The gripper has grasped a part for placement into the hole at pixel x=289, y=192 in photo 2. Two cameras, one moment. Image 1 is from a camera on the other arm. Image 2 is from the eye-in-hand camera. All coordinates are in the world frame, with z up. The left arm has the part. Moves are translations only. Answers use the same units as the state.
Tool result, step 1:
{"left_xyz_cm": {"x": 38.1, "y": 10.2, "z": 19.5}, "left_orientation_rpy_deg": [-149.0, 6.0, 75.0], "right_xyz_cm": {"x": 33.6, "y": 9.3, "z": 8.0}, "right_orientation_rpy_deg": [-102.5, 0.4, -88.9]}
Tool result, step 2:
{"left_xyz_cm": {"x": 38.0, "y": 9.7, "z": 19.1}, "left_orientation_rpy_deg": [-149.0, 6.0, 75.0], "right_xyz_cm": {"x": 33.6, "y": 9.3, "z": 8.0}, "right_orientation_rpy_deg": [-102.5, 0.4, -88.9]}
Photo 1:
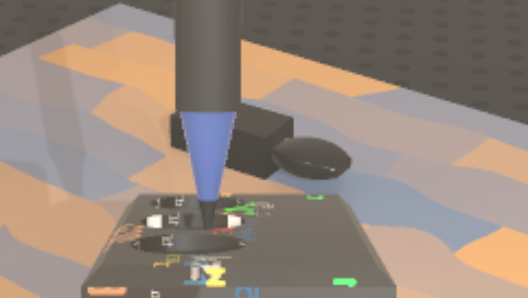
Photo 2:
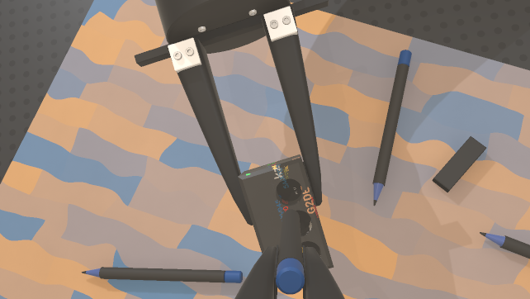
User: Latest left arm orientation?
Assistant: [-149.0, 6.0, 75.0]
